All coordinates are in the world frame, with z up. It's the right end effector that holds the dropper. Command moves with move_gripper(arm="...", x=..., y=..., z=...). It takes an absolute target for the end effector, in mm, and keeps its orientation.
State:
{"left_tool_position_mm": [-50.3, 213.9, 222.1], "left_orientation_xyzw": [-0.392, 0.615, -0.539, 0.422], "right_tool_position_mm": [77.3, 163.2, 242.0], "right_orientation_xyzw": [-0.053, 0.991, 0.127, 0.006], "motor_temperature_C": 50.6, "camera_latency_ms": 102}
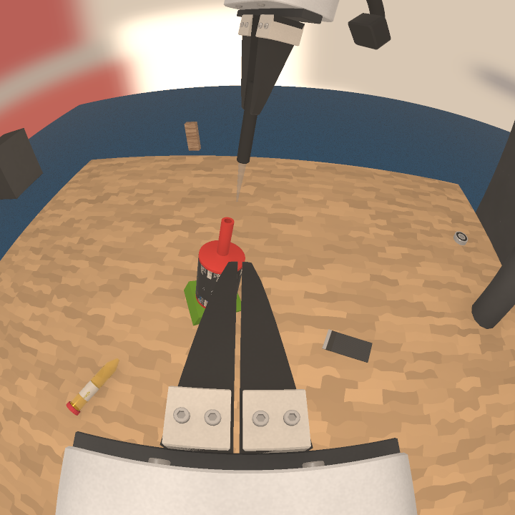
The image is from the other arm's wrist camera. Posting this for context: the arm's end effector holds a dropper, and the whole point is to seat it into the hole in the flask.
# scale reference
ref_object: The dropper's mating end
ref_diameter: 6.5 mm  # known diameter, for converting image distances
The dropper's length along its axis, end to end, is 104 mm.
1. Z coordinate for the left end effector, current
222.1 mm
